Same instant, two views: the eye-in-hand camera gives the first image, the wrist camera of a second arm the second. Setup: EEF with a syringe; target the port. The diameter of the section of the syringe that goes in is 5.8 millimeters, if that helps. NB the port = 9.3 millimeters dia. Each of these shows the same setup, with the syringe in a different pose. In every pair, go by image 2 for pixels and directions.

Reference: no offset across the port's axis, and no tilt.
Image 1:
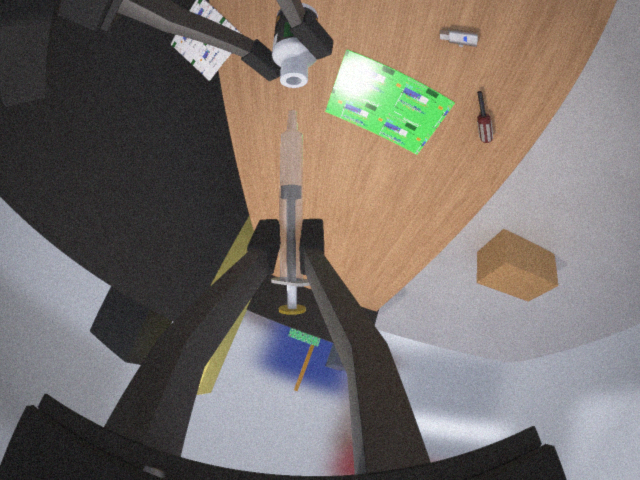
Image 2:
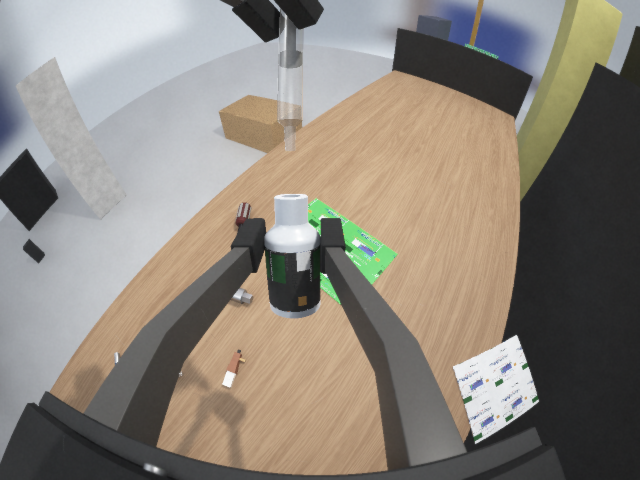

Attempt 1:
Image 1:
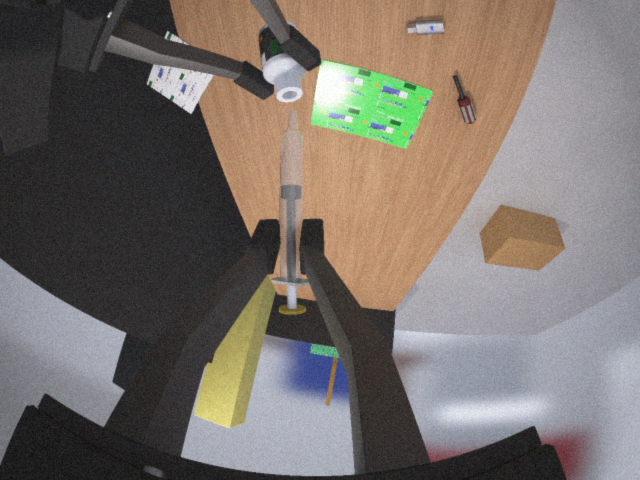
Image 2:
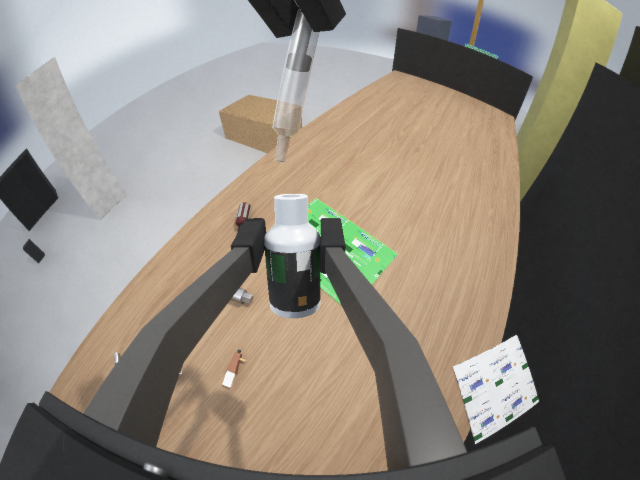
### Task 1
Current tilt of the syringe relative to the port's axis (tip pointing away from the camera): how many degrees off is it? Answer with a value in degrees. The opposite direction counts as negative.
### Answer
5.0

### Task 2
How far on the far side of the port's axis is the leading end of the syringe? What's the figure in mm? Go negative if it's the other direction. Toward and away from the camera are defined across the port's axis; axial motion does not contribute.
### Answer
-5.4

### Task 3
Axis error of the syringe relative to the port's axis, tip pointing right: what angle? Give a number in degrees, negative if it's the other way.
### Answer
-10.1

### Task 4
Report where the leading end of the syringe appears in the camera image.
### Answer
(280, 161)

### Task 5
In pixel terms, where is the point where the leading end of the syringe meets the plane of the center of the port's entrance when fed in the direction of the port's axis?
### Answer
(281, 198)

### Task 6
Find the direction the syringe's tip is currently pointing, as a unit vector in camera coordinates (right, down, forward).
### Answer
[-0.19, 0.91, 0.37]

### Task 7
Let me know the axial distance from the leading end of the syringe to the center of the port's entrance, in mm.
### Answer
16.9 mm

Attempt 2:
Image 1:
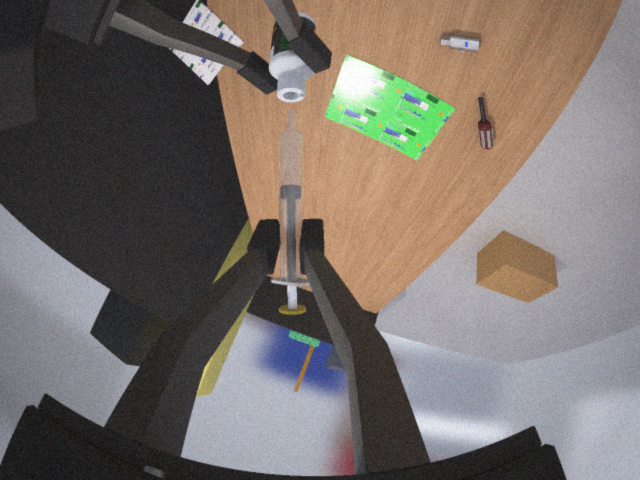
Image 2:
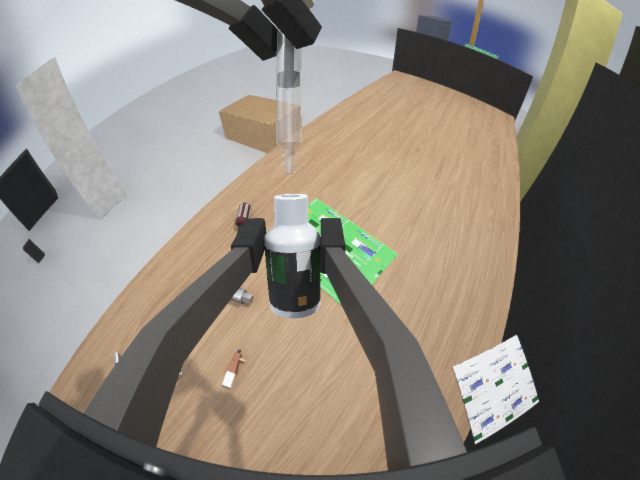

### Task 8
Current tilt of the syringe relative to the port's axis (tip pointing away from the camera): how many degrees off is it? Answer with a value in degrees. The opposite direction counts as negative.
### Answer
-0.2

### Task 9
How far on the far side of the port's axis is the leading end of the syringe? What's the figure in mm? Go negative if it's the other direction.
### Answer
0.6

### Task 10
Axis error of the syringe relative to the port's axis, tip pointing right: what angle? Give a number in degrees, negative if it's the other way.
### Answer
0.3

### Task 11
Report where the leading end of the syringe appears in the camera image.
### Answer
(289, 173)

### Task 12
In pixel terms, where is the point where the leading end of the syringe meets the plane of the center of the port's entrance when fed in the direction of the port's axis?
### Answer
(289, 195)

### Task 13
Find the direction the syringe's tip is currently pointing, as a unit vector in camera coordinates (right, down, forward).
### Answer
[0.00, 0.95, 0.31]

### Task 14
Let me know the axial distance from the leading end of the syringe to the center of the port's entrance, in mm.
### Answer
10.8 mm

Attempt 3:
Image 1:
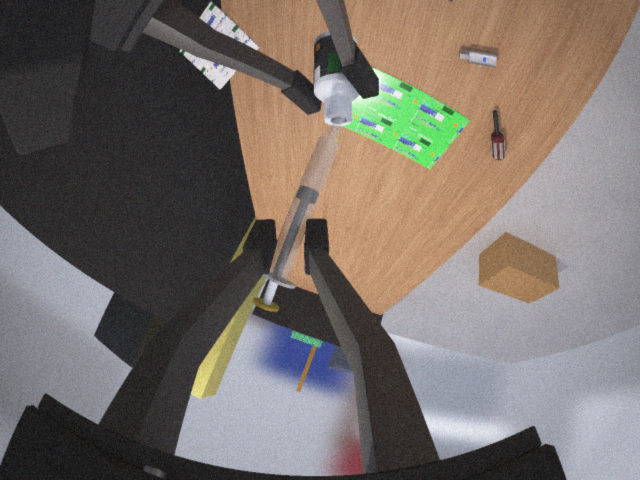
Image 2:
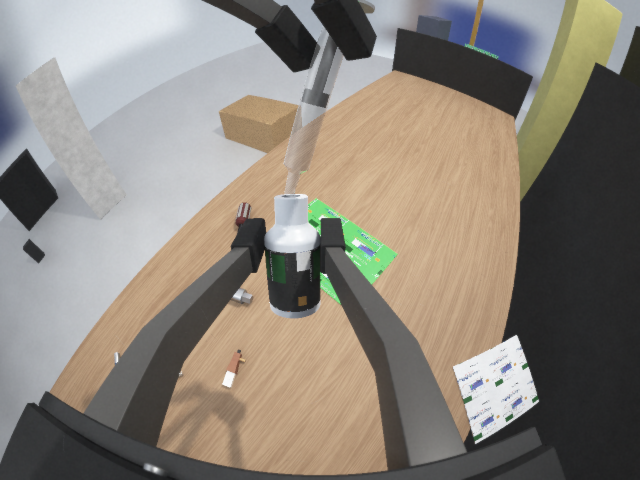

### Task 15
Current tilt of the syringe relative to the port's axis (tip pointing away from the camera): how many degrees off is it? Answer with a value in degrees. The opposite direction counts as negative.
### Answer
16.3

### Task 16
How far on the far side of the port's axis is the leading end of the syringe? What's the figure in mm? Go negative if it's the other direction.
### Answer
-1.6

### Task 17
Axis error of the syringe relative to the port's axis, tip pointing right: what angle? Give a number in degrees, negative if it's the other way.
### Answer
-14.1

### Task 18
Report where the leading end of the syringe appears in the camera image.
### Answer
(289, 194)

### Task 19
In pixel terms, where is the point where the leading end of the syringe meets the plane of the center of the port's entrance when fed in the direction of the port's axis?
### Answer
(289, 196)

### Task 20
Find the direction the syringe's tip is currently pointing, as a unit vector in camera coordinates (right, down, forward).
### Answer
[-0.27, 0.81, 0.52]

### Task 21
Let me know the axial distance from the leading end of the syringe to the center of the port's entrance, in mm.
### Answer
1.0 mm
